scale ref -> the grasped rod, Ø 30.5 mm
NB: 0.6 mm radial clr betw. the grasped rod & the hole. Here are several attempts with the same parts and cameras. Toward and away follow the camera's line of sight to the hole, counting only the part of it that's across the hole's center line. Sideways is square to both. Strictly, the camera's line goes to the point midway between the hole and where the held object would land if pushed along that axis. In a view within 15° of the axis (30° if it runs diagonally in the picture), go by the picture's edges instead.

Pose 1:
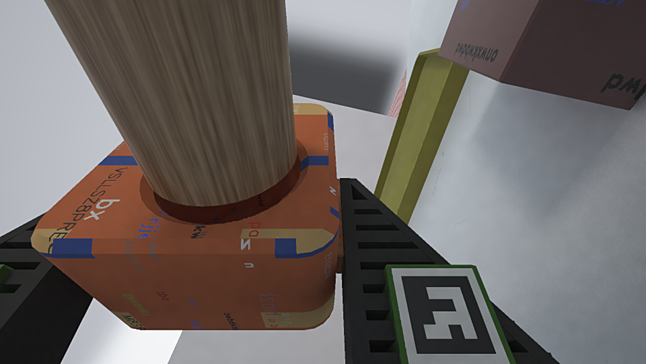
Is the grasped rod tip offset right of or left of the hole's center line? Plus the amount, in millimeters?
left, 0.1 mm
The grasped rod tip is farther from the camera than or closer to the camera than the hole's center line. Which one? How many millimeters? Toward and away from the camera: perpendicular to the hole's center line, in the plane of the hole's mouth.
farther, 0.1 mm

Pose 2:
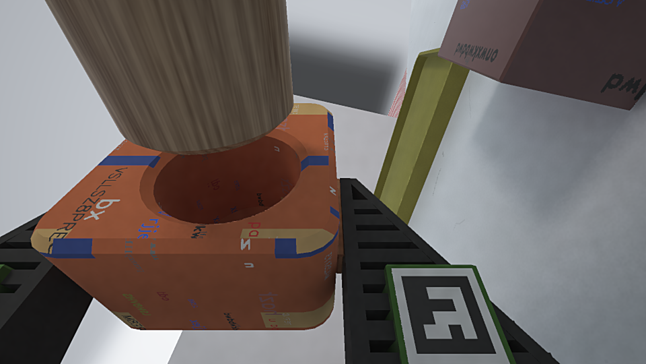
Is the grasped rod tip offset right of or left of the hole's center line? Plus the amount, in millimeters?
0.0 mm
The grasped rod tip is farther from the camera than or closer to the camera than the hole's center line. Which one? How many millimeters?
0.0 mm

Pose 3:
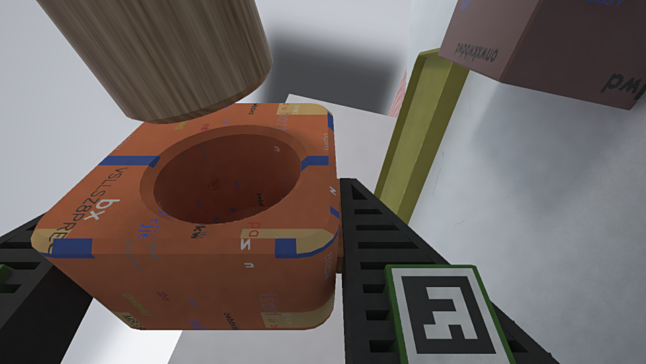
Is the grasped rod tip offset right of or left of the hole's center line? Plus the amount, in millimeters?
left, 0.3 mm
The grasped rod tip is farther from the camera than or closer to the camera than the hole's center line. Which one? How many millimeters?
farther, 8.2 mm
